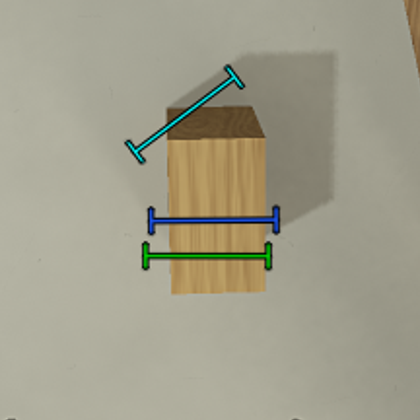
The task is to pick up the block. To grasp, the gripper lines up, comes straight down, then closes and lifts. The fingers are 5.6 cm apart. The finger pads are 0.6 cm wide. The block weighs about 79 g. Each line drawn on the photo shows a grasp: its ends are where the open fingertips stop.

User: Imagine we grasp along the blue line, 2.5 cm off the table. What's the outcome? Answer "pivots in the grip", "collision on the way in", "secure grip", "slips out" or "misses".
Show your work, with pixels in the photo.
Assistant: Open fingertips: [151, 221] and [276, 219]
Way in: clear.
The fingers overlap it by 2.3 cm from their tips.
Width at the pads: 3.9 cm
Once gripped, the pads press on it head-on.
Weight: about 79 g
Center of mass: [213, 195], 1.1 cm horizontally from the middle of where it's gripped
The pads can hold that.
Answer: secure grip
